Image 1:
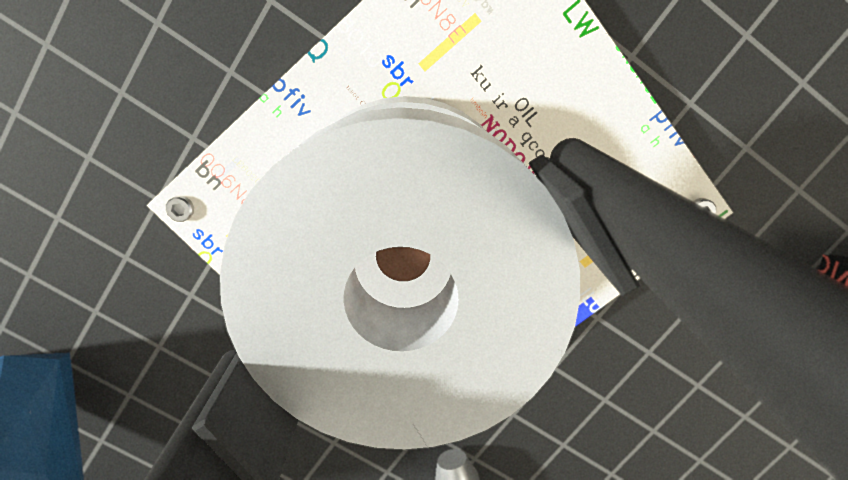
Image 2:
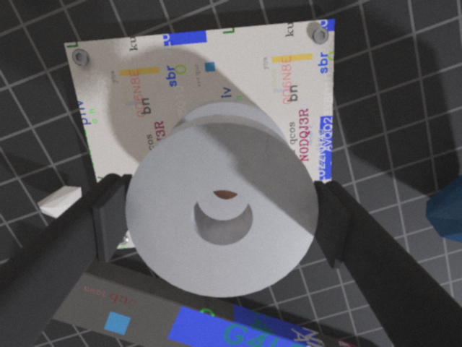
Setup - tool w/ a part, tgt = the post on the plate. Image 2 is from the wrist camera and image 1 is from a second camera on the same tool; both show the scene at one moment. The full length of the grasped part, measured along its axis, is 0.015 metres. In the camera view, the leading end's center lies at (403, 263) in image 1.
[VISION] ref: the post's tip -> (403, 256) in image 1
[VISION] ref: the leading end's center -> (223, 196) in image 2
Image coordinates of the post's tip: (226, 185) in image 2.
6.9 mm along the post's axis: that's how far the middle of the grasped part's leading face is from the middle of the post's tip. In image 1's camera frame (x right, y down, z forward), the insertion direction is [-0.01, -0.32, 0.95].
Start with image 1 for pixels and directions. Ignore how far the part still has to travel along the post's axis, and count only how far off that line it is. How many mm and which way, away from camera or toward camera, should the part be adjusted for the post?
1.3 mm away from the camera.
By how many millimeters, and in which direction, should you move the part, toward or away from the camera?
1.3 mm away from the camera
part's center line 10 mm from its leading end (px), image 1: (401, 287)
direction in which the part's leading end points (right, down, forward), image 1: [-0.01, -0.32, 0.95]
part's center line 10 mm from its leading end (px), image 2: (222, 210)
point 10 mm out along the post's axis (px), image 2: (226, 197)
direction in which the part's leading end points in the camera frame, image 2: [-0.01, -0.32, 0.95]
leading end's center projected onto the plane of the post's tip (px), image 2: (223, 188)
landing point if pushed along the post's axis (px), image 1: (404, 249)
